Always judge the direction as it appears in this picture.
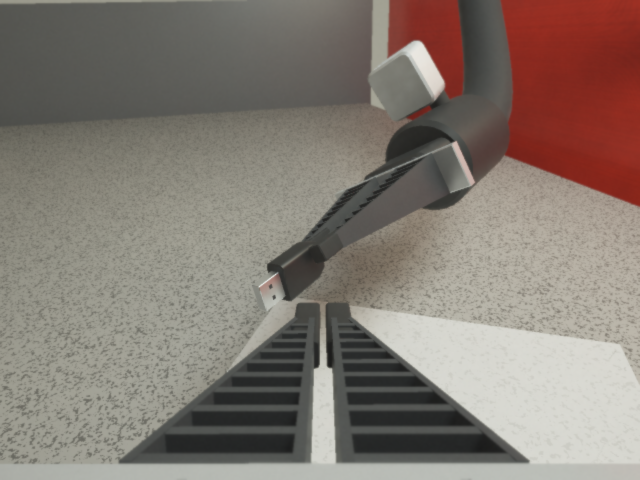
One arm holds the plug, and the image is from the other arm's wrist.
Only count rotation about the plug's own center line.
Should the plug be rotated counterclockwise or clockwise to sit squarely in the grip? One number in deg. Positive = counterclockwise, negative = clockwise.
+19.4
